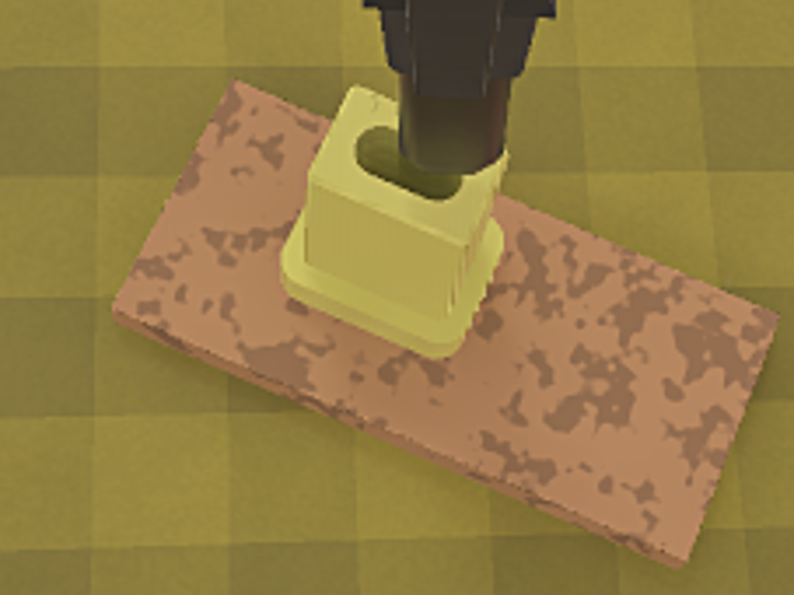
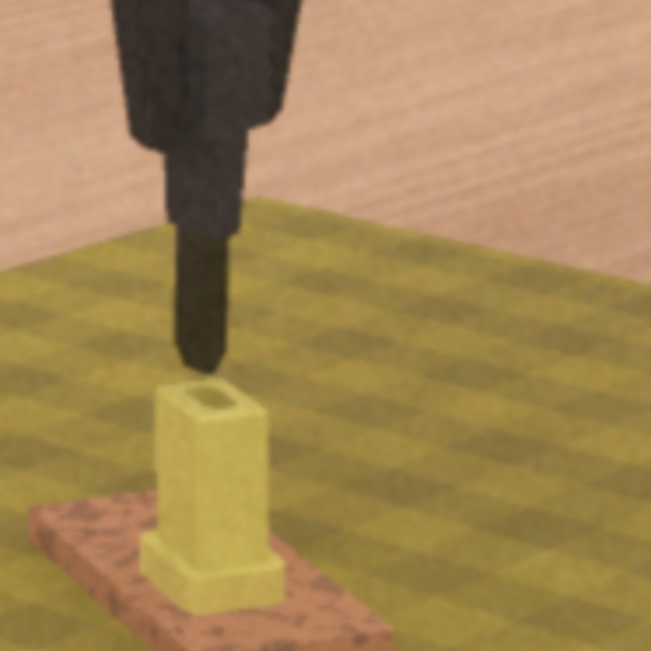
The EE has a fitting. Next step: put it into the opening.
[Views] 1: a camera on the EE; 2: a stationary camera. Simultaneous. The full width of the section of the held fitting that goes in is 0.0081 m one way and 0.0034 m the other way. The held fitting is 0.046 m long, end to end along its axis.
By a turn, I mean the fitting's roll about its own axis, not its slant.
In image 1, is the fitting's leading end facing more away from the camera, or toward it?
Away
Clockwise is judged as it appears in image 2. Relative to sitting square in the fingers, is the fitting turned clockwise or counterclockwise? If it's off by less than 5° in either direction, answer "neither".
neither
